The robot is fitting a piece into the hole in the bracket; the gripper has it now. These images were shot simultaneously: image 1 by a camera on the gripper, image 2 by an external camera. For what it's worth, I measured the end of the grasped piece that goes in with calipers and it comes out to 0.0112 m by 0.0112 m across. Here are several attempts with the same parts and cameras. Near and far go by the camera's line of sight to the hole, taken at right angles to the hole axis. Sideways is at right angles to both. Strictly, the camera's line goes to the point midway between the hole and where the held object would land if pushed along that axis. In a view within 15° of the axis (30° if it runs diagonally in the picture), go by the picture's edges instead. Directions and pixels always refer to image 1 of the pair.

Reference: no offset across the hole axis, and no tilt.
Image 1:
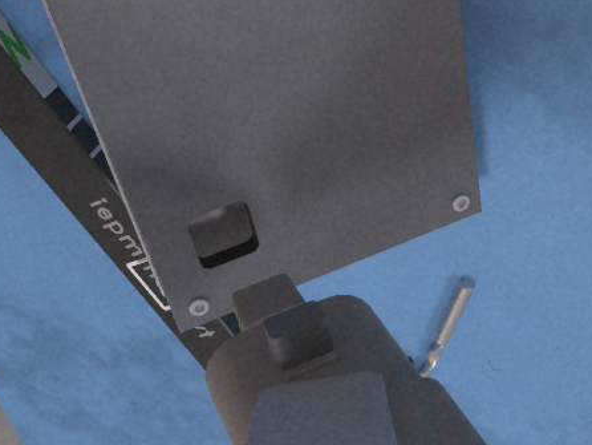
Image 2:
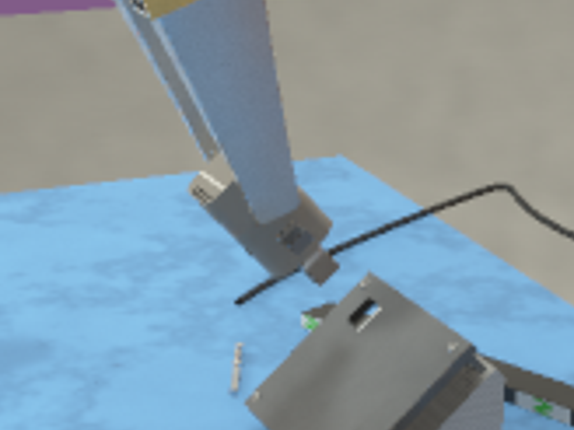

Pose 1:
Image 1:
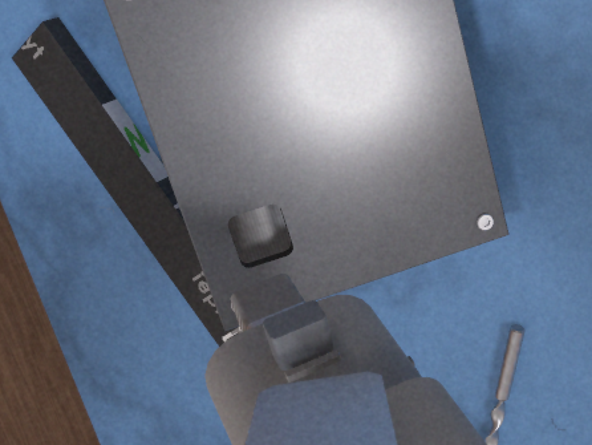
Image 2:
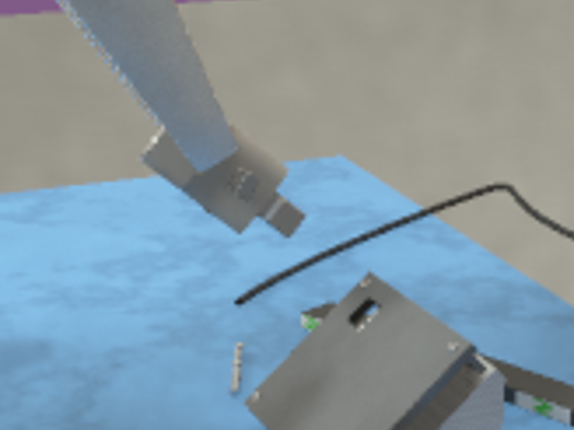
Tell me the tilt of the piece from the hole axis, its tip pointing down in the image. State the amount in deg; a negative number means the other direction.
-17

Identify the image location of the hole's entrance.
[261, 236]

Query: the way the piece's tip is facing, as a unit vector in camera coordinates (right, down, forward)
[-0.42, -0.55, 0.72]

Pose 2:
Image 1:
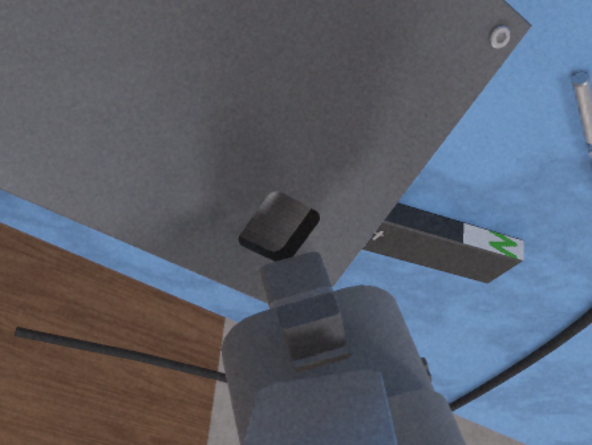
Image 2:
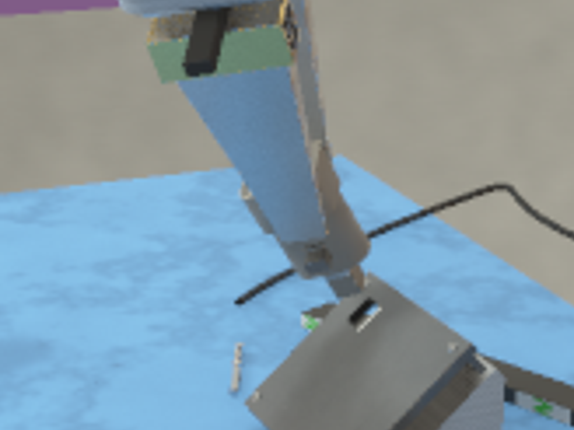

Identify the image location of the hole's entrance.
[279, 228]

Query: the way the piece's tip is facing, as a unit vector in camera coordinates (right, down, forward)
[-0.28, -0.65, 0.71]

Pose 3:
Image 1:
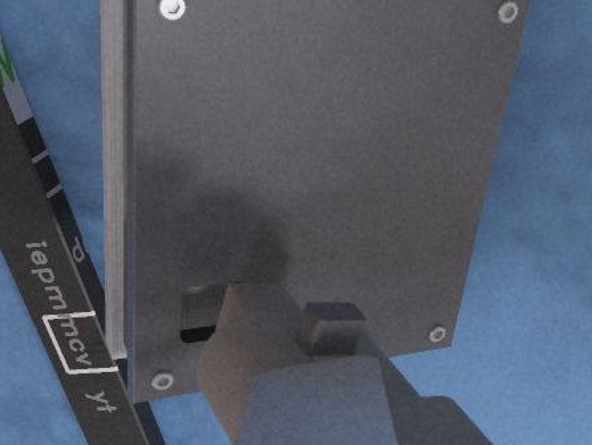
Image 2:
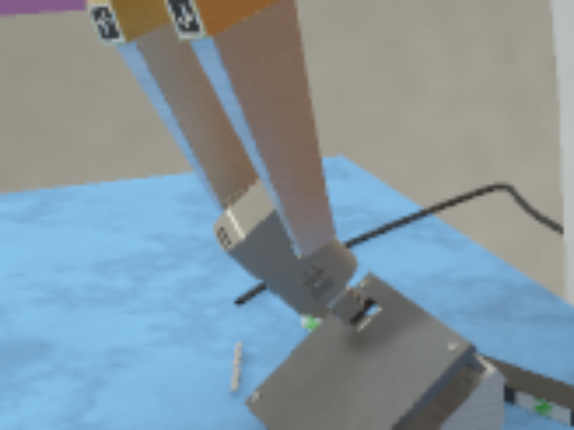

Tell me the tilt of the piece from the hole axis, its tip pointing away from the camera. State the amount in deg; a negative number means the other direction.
-1

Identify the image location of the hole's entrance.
[213, 312]

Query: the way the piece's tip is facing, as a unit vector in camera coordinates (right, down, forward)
[-0.49, -0.53, 0.69]

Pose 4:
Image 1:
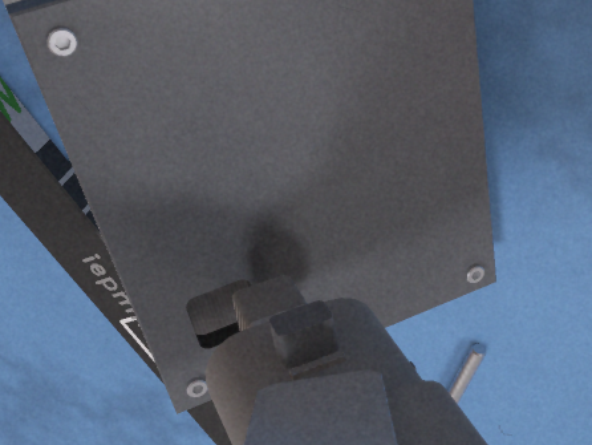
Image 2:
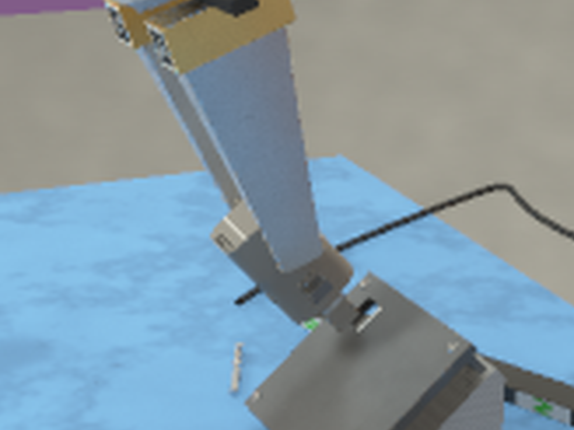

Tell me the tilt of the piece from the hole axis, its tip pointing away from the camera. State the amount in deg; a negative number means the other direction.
0

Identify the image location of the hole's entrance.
[225, 314]

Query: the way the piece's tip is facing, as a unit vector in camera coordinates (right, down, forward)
[-0.42, -0.55, 0.72]
